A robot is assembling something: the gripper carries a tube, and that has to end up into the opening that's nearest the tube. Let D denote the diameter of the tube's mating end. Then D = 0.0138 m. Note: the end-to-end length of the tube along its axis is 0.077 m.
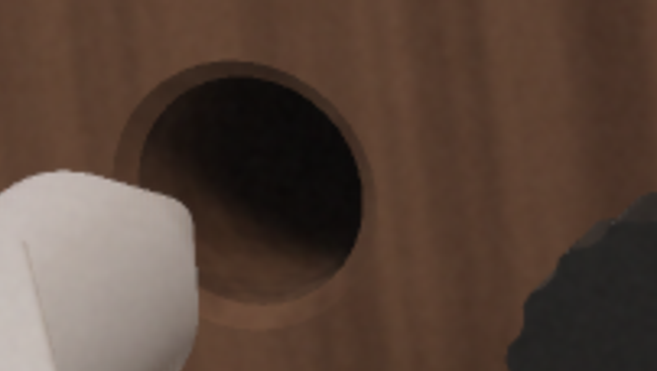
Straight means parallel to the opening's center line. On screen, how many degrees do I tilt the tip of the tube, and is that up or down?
4°, down

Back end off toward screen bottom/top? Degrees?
Toward screen bottom, 4°

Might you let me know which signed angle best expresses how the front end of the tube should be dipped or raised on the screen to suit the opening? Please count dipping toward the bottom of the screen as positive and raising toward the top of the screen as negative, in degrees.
+4°

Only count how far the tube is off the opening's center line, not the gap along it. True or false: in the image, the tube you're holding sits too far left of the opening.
True
